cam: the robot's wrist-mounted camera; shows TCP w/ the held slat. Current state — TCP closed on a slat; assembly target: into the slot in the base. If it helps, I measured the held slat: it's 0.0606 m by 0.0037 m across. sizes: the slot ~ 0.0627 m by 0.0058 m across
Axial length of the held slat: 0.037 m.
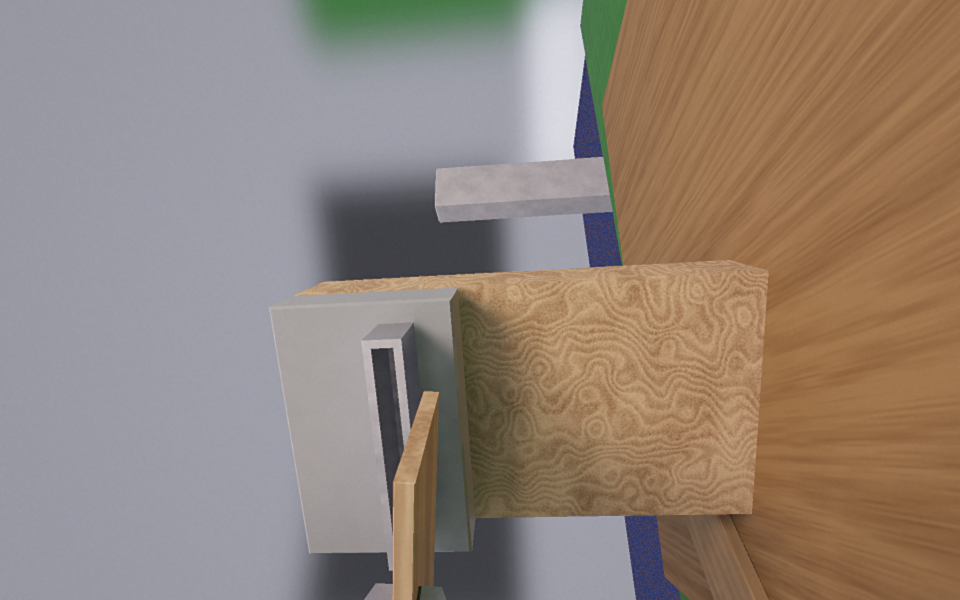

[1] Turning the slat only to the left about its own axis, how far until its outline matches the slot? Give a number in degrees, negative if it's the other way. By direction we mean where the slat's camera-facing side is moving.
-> 6
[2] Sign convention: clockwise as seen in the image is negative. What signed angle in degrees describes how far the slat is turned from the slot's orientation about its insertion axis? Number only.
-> -6
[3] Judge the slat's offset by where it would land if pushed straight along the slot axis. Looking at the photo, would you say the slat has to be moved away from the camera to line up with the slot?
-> No
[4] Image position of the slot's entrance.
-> [394, 461]
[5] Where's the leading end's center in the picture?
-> [428, 500]
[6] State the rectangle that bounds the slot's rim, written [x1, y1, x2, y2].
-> [370, 347, 416, 563]
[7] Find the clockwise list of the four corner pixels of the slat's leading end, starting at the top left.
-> [424, 390], [439, 391], [433, 598], [419, 597]
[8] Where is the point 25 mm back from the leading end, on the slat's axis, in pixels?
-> [413, 578]
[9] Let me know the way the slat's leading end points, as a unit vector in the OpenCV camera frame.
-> [0.02, -0.21, 0.98]
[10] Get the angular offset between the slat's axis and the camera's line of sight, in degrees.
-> 37°
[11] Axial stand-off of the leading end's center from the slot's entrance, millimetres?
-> 3.1 mm
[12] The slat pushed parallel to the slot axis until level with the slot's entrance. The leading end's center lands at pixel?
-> [430, 492]
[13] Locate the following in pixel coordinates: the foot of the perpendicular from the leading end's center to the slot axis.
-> [391, 468]
